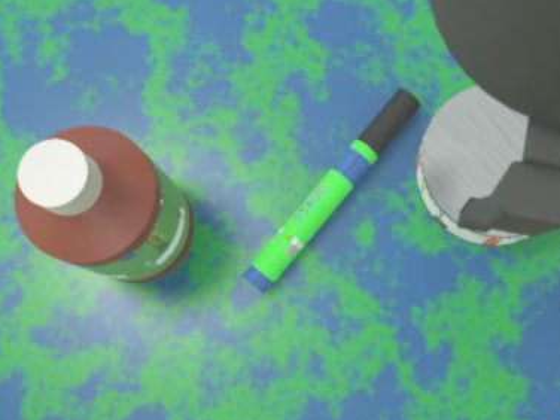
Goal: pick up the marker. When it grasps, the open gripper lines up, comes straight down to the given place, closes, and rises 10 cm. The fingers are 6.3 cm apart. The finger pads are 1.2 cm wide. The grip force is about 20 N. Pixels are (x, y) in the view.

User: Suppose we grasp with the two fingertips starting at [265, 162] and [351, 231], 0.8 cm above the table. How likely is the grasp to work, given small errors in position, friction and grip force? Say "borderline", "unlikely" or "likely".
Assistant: borderline
